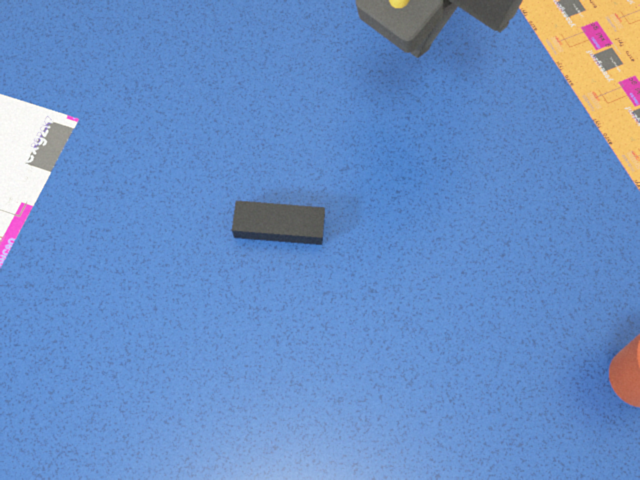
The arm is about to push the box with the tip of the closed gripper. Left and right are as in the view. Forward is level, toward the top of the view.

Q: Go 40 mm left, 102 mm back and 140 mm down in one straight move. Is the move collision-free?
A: No.
